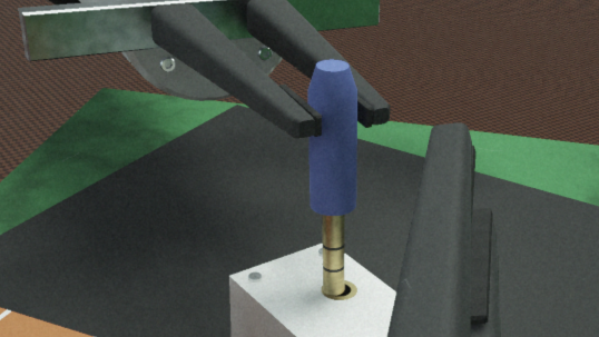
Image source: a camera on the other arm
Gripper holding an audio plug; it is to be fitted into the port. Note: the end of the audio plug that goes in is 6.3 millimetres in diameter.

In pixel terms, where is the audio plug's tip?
(333, 291)

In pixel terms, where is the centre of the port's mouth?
(339, 289)

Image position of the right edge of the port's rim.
(351, 290)

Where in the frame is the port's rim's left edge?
(327, 289)

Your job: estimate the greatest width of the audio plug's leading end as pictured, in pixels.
15

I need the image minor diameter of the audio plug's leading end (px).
9

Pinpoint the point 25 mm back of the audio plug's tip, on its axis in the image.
(333, 219)

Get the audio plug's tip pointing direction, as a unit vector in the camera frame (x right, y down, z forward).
[-0.07, 0.86, 0.51]

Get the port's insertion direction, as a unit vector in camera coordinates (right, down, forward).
[-0.10, 0.86, 0.50]

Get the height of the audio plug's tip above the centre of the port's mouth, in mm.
0.2

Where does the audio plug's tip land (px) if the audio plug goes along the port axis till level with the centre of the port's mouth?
(333, 292)

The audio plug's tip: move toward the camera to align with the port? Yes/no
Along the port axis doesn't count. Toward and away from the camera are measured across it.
No

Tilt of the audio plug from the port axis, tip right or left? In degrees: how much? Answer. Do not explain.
2° right

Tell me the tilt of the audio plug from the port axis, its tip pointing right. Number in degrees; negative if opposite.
2
